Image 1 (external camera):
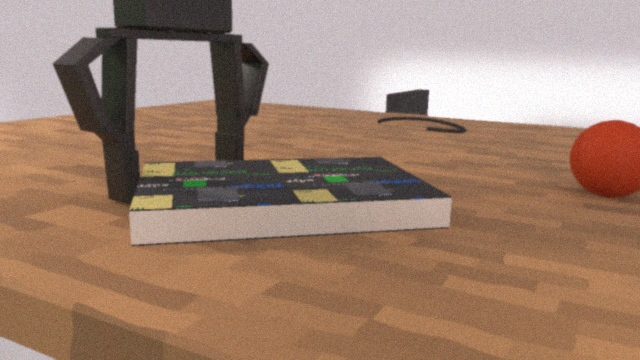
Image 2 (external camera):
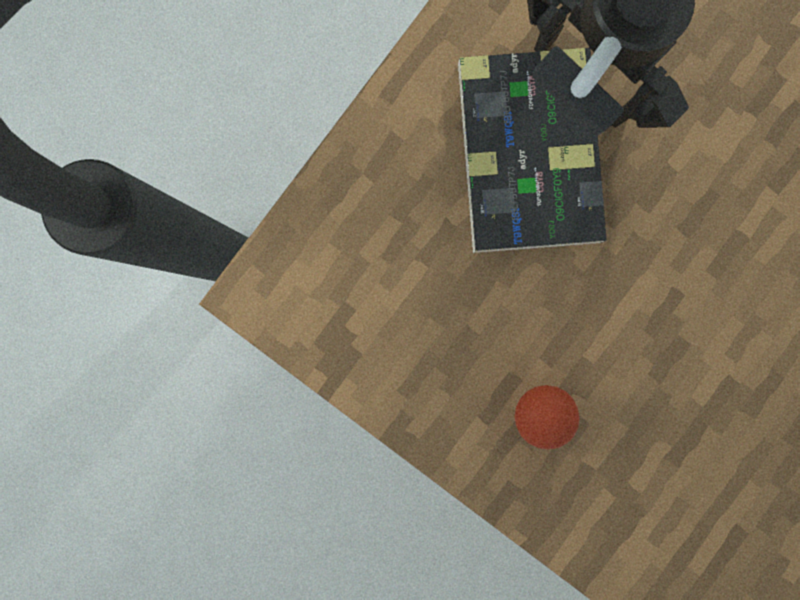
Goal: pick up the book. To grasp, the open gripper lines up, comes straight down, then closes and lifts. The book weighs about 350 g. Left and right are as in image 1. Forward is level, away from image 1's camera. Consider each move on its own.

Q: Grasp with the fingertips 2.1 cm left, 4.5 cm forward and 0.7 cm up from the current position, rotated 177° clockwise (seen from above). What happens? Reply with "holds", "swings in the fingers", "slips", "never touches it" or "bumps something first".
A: never touches it

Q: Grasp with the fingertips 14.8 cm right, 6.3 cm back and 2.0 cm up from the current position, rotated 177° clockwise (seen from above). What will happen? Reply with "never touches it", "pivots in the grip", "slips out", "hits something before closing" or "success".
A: never touches it
